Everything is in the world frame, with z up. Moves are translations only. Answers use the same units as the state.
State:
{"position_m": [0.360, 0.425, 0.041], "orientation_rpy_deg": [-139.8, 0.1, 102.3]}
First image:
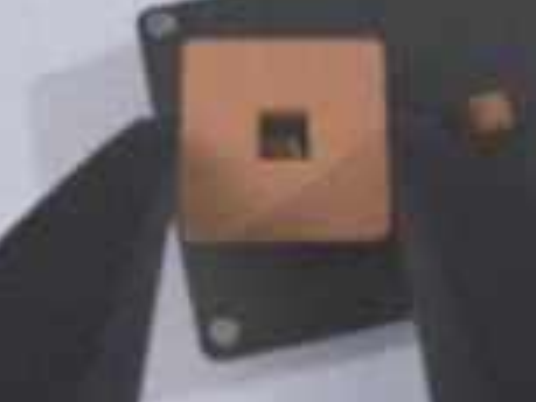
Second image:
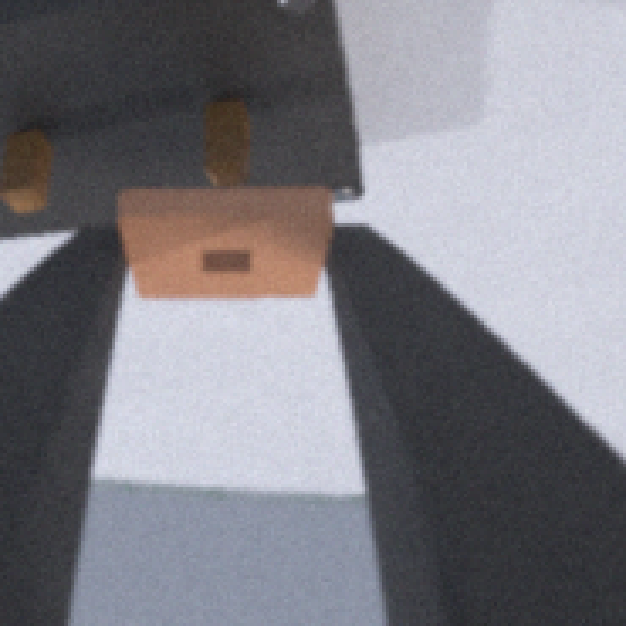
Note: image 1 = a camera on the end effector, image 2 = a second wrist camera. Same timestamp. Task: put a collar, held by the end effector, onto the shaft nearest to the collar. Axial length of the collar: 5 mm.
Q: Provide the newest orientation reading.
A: [-139.8, 0.1, 102.3]

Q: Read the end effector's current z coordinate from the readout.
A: 0.041

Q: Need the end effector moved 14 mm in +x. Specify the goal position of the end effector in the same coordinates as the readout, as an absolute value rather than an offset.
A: [0.374, 0.425, 0.041]
